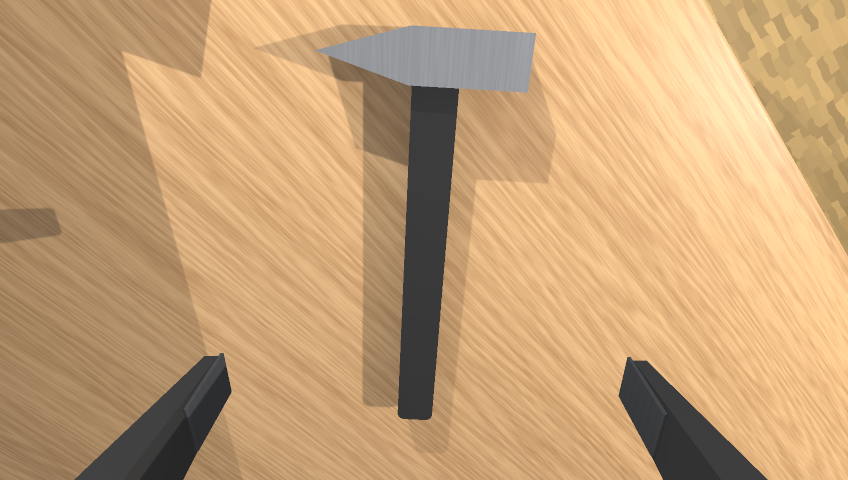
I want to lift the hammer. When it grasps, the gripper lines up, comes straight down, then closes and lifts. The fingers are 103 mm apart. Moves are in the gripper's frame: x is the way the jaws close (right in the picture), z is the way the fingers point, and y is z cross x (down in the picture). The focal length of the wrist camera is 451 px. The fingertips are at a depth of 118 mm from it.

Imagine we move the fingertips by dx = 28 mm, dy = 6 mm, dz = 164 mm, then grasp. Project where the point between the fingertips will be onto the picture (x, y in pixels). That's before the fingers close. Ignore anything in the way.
[473, 198]

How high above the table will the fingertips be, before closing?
6 mm

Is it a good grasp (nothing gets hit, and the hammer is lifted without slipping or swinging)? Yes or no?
No

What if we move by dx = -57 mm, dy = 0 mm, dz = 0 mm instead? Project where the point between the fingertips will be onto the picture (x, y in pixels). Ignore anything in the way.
[208, 372]
